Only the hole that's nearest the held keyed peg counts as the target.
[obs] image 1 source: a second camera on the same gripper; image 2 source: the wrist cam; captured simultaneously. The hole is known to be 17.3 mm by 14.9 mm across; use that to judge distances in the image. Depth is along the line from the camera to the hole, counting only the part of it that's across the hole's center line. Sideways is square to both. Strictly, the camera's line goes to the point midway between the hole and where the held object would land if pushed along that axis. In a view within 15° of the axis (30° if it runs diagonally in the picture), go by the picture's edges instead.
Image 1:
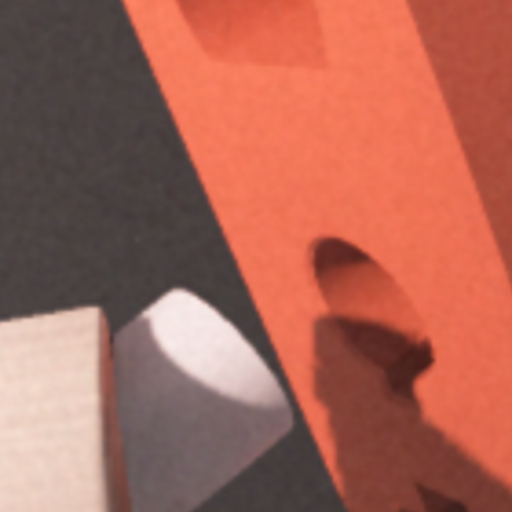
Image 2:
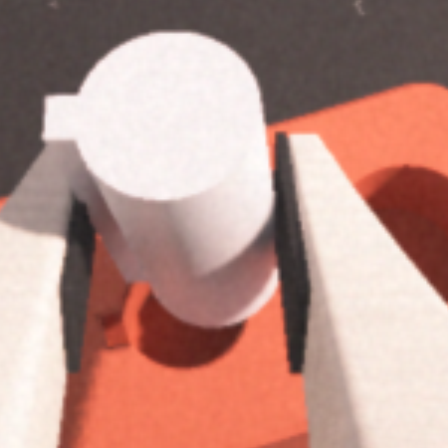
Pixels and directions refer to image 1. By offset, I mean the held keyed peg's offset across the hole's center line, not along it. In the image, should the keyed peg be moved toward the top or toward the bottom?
Bottom
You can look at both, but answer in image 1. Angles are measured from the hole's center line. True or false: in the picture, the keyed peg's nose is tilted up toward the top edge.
True
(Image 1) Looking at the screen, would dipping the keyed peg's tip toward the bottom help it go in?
Yes
